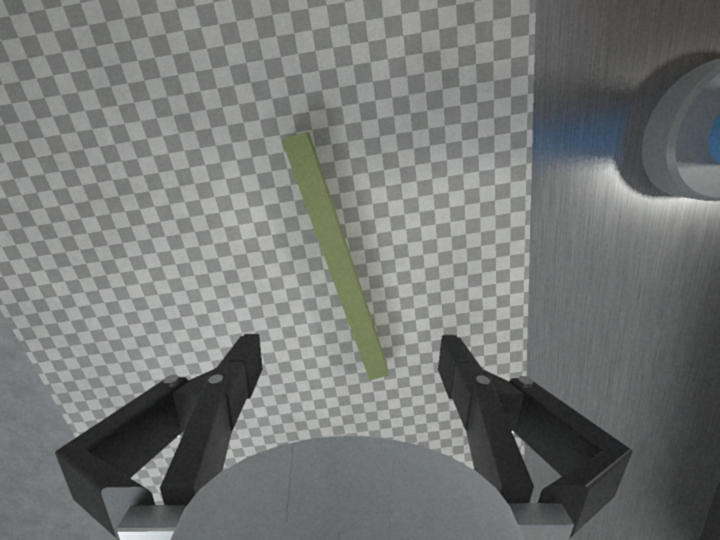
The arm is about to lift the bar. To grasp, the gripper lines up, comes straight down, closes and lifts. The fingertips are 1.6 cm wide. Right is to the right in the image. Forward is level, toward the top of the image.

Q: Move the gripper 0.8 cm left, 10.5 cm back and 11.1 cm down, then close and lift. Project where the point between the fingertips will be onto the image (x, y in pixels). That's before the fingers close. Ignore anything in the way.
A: (343, 382)

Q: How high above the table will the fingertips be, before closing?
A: 0.4 cm

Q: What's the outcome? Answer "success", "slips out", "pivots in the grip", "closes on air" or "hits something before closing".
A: closes on air
